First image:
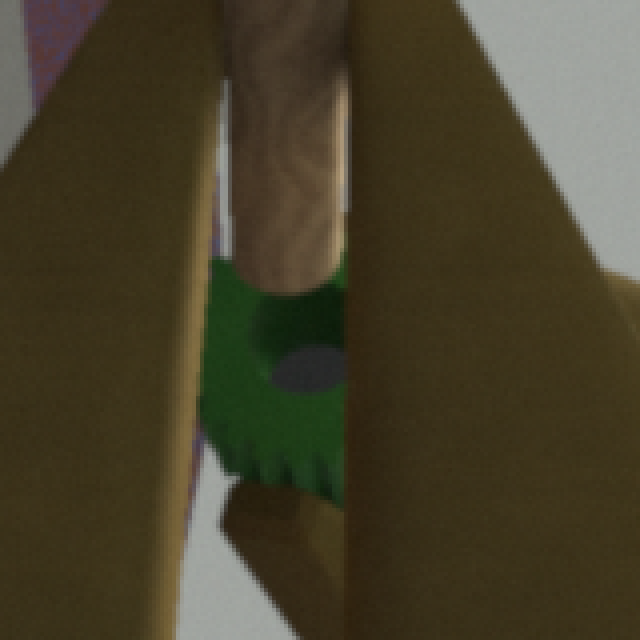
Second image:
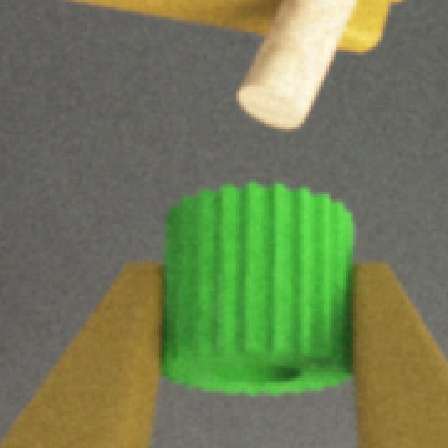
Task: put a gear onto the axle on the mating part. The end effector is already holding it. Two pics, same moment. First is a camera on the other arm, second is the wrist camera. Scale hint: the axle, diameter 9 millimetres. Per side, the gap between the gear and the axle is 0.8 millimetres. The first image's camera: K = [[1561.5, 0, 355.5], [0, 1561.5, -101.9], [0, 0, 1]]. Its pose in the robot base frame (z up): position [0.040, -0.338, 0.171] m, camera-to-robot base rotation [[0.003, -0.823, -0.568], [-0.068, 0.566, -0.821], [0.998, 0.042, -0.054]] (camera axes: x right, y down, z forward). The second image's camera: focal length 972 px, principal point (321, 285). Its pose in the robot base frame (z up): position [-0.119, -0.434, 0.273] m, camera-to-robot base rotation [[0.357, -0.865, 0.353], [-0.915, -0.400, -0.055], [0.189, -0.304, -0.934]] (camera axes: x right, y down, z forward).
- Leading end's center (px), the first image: (306, 334)
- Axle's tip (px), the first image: (285, 251)
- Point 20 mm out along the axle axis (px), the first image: (285, 408)
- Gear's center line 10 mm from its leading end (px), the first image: (312, 369)
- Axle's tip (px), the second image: (270, 107)
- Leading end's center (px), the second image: (259, 221)
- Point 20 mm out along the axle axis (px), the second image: (209, 237)
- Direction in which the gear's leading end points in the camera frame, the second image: [-0.01, -0.95, 0.31]
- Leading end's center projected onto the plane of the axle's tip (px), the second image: (306, 118)
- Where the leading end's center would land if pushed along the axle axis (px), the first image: (308, 208)
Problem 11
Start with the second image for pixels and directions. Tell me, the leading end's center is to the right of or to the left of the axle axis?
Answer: Right
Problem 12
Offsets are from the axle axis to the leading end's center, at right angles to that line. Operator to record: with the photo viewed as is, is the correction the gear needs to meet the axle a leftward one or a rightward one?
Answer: Leftward
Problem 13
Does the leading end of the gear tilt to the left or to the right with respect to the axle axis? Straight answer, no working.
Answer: Left
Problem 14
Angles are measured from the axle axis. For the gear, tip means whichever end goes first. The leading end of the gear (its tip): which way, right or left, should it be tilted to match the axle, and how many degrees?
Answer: Right, 22°
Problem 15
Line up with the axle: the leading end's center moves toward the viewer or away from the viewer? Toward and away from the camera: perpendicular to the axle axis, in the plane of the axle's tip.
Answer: Away
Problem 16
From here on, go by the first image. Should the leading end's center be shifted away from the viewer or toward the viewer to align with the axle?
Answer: Toward
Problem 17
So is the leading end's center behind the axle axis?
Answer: Yes
